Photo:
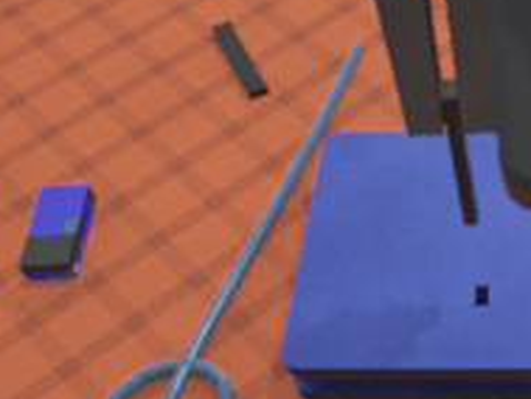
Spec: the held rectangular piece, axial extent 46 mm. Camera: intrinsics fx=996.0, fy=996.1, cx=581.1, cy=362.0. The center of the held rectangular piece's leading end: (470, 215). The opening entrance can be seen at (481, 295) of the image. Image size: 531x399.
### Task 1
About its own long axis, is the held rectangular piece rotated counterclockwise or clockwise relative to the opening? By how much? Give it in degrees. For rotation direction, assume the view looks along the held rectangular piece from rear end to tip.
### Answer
Unclear from this view: probably between 9° clockwise and 22° counterclockwise. A closer look or another angle would help.

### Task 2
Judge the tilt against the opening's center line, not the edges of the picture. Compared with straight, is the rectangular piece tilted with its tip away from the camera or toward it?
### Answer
It's tilted with its tip toward the camera.

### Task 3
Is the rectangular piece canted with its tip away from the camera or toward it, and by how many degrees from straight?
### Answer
Tip toward the camera, 6°

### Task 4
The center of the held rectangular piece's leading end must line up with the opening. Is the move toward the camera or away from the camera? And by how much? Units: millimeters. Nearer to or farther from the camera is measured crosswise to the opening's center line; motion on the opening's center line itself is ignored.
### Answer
Toward, 3.8 mm

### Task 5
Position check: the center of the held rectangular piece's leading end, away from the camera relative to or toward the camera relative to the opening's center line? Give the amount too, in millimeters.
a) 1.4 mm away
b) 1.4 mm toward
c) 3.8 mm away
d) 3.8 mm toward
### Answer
c
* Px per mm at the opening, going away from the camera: 2.5
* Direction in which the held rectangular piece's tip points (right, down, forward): [0.04, 0.60, 0.80]
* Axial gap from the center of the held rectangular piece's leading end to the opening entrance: 35.8 mm
